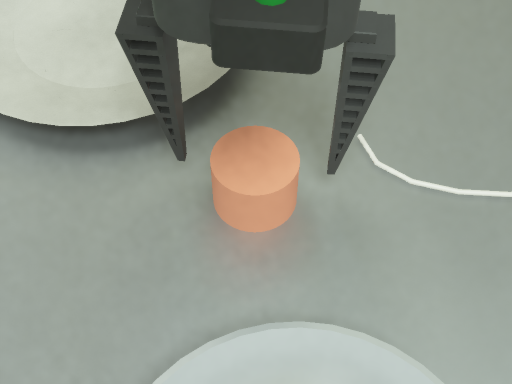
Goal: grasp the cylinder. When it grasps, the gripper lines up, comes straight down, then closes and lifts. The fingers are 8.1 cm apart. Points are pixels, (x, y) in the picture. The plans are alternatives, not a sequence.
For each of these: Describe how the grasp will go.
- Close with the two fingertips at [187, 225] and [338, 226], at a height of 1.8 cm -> The fingers miss it, and close on air.
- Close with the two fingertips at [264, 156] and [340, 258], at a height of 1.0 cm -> A finger hits the cylinder on the way in.
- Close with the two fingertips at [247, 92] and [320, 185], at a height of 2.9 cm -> A finger catches its edge, and pushes it aside.
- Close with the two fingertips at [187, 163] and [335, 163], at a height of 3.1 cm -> It's held firmly, and lifts cleanly.
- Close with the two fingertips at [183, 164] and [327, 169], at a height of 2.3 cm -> It's held firmly, and lifts cleanly.
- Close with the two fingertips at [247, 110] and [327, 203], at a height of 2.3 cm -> It slips out as the fingers close.
